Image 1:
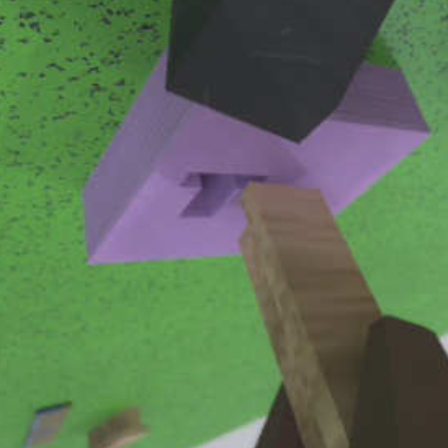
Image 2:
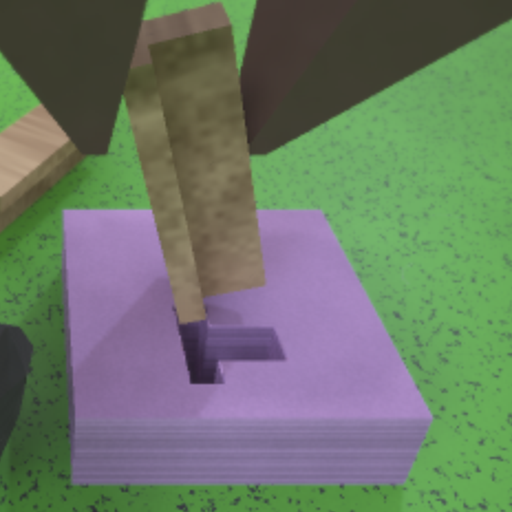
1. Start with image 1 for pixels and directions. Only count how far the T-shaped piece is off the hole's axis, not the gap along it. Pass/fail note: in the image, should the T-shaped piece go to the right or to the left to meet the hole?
To the left

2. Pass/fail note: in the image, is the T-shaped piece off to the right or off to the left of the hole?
Off to the right

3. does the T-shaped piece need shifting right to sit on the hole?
no

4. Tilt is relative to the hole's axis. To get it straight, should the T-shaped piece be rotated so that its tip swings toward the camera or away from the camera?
Toward the camera

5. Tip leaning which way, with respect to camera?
Away from the camera.

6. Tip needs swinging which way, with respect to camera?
Toward the camera.

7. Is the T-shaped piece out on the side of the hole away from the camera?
Yes

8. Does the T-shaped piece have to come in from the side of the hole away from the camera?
Yes

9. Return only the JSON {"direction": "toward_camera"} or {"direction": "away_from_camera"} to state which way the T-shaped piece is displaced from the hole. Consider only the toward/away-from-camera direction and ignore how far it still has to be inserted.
{"direction": "away_from_camera"}

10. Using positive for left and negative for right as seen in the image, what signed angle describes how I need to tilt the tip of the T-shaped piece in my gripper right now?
-4.4°

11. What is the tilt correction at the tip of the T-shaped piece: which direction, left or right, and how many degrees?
Right, 4.4°

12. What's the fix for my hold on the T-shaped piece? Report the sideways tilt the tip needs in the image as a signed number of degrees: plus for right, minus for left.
4.4°
